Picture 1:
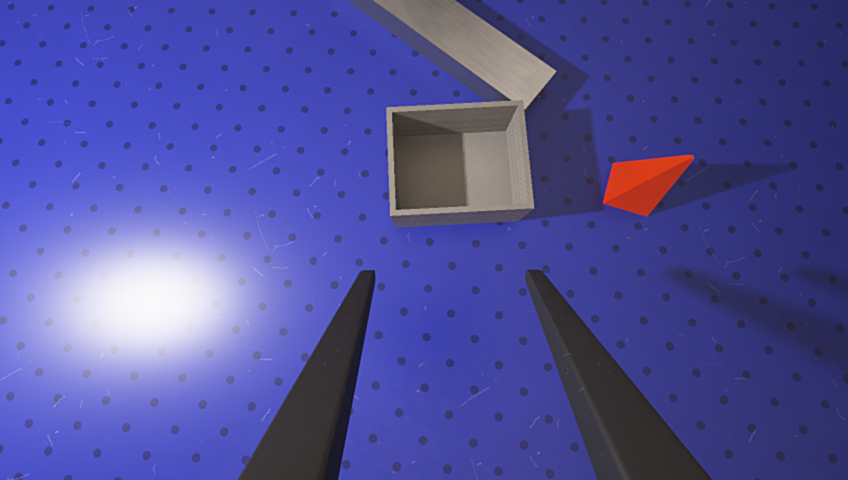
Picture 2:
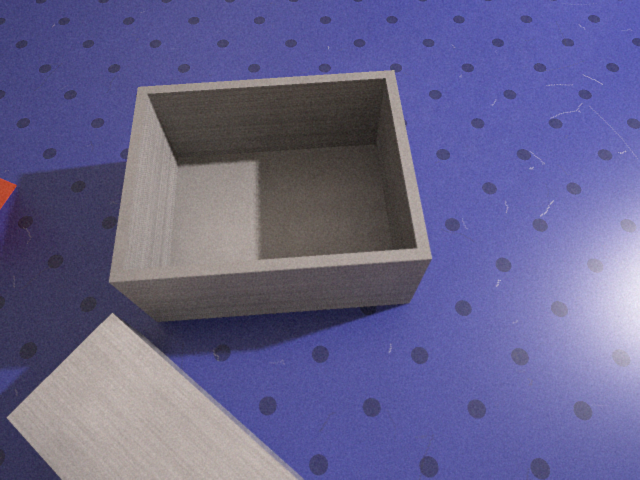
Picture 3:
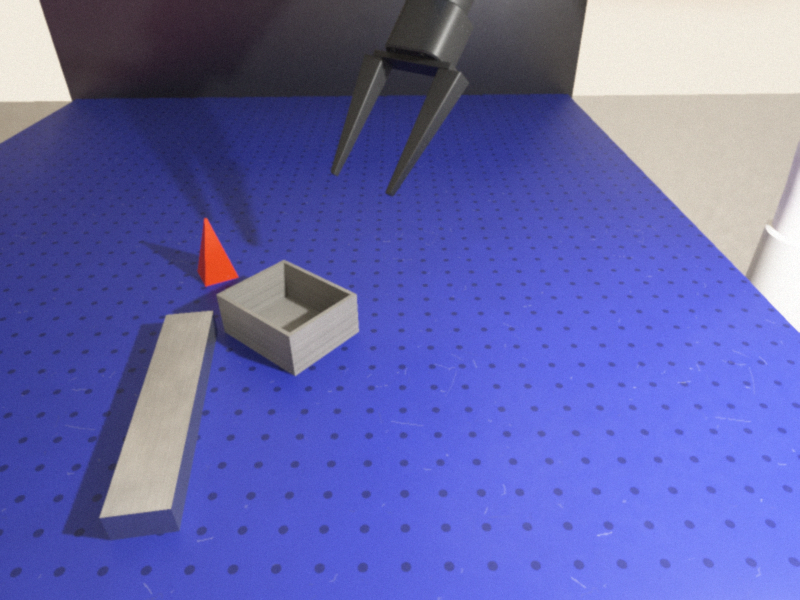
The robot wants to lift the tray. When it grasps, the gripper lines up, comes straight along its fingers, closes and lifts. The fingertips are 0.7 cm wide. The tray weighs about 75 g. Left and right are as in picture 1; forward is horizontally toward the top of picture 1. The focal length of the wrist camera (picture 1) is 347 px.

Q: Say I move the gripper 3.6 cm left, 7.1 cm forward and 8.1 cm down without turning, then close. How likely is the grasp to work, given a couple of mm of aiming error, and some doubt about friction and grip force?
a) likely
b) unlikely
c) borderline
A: b
